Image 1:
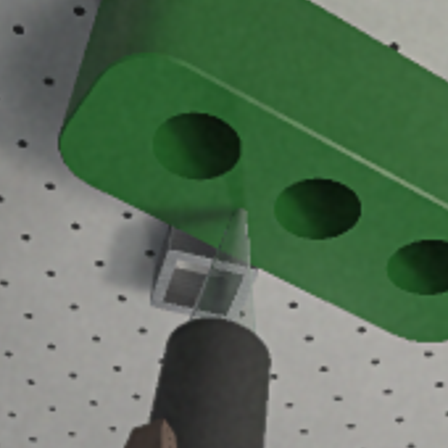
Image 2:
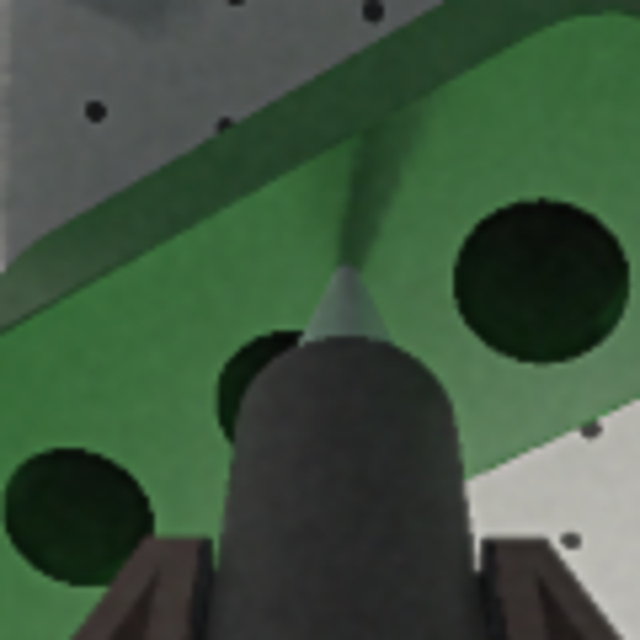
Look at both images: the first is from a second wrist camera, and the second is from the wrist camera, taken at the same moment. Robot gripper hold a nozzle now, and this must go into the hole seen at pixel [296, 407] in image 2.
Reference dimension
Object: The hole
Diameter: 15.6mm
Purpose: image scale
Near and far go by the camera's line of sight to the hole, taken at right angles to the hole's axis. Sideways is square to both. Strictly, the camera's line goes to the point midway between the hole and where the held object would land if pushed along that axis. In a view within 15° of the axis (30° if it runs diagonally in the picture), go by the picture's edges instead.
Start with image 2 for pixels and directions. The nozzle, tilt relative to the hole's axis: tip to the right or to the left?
Left
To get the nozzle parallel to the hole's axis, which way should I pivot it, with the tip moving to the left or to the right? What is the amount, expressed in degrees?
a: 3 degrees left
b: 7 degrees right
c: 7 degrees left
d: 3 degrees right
b
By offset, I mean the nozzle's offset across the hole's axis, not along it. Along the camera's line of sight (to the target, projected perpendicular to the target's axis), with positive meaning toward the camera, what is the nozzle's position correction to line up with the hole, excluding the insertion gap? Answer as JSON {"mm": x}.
{"mm": -14.0}
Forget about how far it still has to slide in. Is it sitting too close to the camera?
Yes
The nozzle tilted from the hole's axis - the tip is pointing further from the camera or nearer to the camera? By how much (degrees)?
Further, 4 degrees
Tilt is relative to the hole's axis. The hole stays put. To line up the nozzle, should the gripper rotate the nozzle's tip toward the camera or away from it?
Rotate the tip 4° toward the camera.
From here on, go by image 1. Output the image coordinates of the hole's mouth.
[317, 209]
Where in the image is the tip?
[239, 213]
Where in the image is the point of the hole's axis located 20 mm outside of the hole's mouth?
[324, 300]
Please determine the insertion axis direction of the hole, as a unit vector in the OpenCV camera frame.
[0.10, -0.57, 0.81]
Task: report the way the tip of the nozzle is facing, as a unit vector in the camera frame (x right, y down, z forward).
[0.18, -0.46, 0.87]
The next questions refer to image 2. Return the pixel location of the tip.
[346, 277]
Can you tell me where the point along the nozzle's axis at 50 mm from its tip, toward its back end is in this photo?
[346, 554]
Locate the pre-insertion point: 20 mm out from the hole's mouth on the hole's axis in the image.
[254, 510]
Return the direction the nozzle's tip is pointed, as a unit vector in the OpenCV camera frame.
[0.00, -0.38, 0.92]
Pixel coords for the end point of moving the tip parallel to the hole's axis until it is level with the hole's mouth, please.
[347, 276]
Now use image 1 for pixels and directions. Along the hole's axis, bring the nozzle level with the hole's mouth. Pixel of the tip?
[239, 211]
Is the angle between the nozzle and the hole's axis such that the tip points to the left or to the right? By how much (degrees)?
Right, 4 degrees
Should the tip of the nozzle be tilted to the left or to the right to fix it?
The tip should be tilted to the left.
